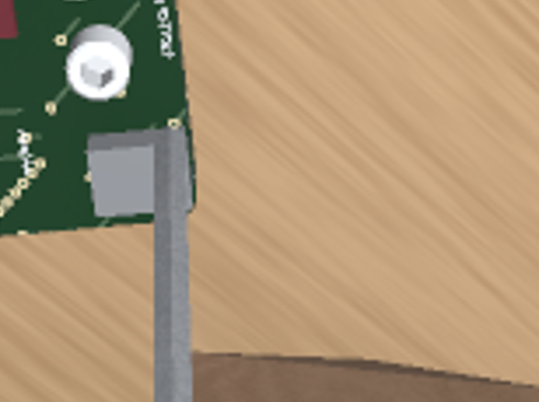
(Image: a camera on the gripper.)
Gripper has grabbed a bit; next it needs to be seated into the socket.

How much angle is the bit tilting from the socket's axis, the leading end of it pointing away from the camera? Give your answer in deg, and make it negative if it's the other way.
-11
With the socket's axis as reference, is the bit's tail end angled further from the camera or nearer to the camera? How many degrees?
11 degrees further
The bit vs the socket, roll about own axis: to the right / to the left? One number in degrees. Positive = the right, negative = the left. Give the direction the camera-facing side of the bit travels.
+6
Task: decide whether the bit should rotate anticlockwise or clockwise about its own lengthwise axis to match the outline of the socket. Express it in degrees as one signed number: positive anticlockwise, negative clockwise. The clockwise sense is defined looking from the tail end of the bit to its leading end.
+6
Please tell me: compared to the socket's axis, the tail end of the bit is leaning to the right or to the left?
Right
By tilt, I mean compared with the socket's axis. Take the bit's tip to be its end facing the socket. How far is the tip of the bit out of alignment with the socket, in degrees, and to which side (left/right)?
3 degrees, left
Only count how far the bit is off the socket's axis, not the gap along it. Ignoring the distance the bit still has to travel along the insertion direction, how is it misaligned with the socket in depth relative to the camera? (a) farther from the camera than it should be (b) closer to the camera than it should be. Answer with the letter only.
a
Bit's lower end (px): (169,138)
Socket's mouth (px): (97,72)
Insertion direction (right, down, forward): [-0.01, -0.39, 0.92]
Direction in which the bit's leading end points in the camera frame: [-0.03, -0.57, 0.82]
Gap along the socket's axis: 6.6 mm
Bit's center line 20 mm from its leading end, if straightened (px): (165,232)
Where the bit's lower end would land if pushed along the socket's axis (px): (170,113)
